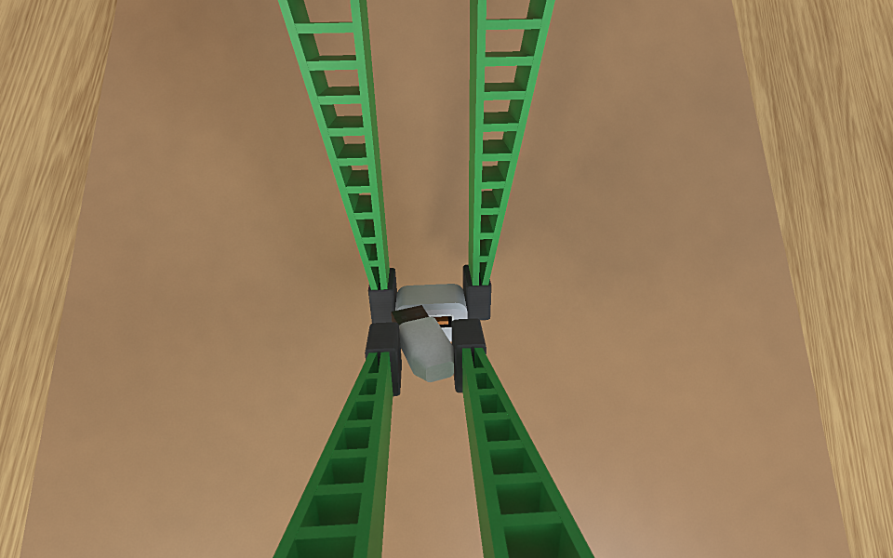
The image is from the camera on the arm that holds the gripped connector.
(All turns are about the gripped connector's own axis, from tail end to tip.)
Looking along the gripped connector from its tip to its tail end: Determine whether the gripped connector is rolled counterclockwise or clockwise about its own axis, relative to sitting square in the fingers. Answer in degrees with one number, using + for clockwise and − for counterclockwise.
-1
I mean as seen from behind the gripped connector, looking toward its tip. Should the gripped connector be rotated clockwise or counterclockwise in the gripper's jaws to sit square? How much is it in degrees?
1° counterclockwise
